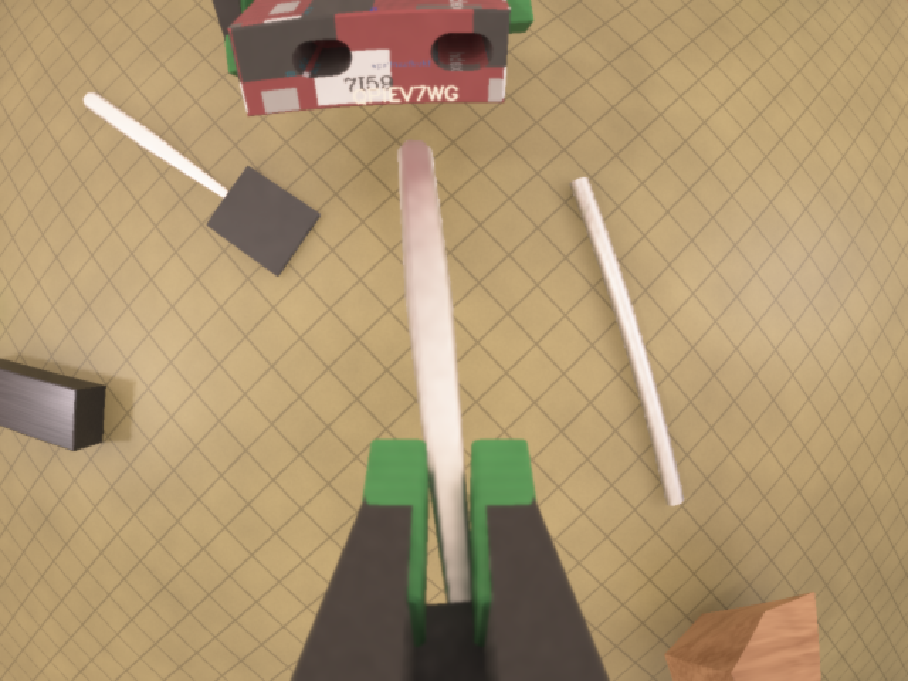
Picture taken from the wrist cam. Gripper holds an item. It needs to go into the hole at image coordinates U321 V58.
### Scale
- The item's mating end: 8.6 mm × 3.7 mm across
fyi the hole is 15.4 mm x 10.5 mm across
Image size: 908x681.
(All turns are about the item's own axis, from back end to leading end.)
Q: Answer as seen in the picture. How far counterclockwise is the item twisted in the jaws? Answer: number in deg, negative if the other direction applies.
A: -6
